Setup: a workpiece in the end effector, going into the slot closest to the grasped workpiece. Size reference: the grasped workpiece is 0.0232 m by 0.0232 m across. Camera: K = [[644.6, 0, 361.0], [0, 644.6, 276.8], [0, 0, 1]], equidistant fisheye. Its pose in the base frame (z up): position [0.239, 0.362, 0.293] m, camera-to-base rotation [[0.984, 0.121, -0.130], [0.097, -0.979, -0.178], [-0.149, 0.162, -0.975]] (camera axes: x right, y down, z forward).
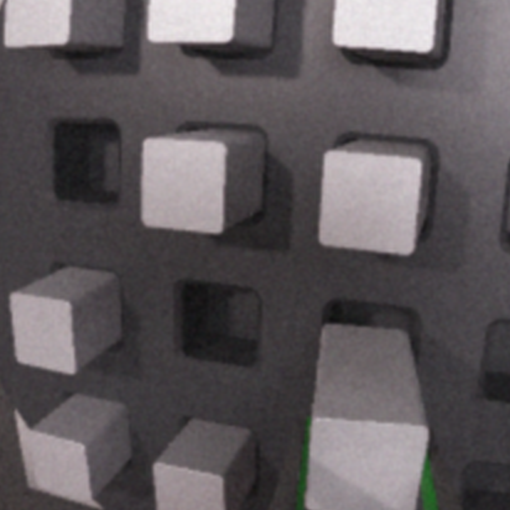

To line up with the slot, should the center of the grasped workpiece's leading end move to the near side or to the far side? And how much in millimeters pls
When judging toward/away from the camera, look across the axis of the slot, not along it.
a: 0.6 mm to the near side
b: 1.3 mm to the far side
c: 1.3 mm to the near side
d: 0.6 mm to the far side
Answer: b
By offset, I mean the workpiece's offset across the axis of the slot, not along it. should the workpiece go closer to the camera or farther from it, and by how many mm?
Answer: farther from the camera, 1.3 mm
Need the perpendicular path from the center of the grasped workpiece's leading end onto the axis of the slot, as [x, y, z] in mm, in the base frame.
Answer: [-0.2, -1.3, -0.1]
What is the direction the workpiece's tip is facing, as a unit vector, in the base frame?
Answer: [-0.17, 0.12, -0.98]
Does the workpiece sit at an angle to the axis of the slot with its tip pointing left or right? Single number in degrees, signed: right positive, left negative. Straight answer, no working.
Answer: -10
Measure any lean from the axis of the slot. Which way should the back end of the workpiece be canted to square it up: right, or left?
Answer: It should be canted left.
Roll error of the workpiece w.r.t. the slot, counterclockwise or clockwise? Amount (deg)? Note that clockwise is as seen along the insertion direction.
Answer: Clockwise, 1°
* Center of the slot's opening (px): (369, 349)
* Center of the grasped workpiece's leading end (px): (361, 365)
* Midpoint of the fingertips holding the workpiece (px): (363, 430)
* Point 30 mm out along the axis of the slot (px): (351, 393)
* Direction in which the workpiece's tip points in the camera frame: [-0.01, -0.30, 0.95]
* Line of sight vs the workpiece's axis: 25°
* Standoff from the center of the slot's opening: 15.1 mm
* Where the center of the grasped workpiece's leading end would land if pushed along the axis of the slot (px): (369, 345)
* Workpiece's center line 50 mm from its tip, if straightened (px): (323, 462)
